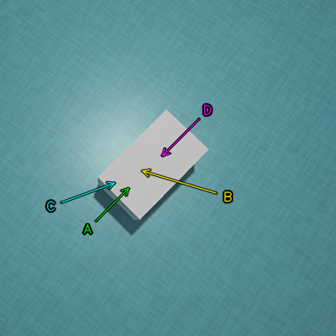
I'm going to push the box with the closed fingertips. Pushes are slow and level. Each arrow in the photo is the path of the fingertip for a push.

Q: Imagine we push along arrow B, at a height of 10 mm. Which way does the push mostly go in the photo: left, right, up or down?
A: left

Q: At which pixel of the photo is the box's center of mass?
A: [149, 168]

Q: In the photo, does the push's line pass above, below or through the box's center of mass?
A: Through it

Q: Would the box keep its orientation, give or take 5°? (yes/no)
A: yes
